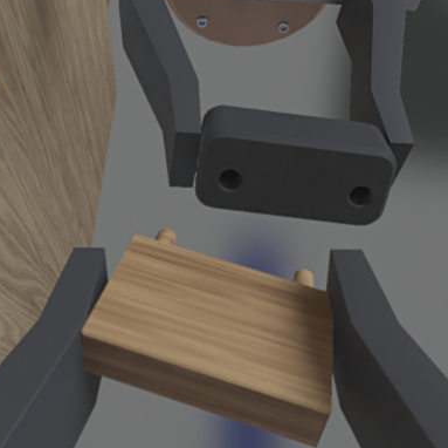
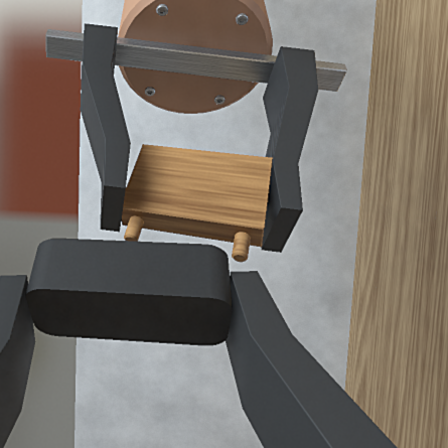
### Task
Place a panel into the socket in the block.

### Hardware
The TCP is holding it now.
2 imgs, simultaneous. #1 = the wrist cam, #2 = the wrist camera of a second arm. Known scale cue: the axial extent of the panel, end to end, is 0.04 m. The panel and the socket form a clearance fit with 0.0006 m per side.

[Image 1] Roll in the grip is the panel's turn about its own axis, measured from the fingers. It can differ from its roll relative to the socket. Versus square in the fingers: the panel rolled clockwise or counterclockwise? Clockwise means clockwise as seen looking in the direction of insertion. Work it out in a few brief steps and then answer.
Across its leading end, its midline runs from (158, 232) to (313, 278)
Square in the fingers, that would run from (157, 246) to (315, 265)
So it's rolled about 12° clockwise
So: clockwise
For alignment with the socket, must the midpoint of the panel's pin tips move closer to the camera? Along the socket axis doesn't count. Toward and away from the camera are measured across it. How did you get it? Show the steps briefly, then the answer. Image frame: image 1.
Image 1: leading end at (234, 255), socket at (295, 188)
Image 2: leading end at (183, 249), socket at (130, 267)
Let g be the gap along the axis, d the offset away from image 1's camera, and s the offset to the right in image 1
s ≈ -17.0 mm
In image 1 it looks 12.5 mm out along the axis: 0.54 g + 0.84 d + 0.09 s = 12.5
In image 2 it looks 7.1 mm out along the axis: 0.83 g - 0.55 d + 0.1 s = 7.1
Solving: g = 15.2 mm, d = 6.9 mm
So: yes
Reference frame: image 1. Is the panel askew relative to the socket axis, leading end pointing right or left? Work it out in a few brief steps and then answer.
Leading end at (234, 255)
30 mm back along its center line: (209, 348)
If it were straight, that would be at (239, 354)
The difference has a component of 28.5 px left
At about 5.17 px/mm, that's 28.5 / 5.17 = 5.5 mm
Its tail end leans asin(5.5 / 30) = 11° that way, so its leading end points right
So: right
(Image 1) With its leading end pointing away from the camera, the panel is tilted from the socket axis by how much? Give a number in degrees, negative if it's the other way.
4
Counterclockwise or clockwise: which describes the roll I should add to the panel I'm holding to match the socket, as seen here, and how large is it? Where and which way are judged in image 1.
Counterclockwise, 3°.
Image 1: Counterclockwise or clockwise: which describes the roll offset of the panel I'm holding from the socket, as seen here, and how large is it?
Clockwise, 3°.
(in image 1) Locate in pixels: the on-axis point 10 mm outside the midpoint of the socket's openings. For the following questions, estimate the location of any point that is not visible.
(301, 210)
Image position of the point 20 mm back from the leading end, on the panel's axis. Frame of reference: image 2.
(194, 201)
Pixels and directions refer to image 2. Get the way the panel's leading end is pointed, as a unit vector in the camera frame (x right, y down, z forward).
[-0.29, 0.68, -0.67]
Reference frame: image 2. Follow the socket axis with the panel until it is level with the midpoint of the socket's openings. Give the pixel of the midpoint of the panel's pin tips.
(182, 293)
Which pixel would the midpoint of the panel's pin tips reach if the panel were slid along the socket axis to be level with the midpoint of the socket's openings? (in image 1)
(232, 218)
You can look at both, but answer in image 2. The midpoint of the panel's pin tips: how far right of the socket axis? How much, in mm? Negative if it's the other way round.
14.8
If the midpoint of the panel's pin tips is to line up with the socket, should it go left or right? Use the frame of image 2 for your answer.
left
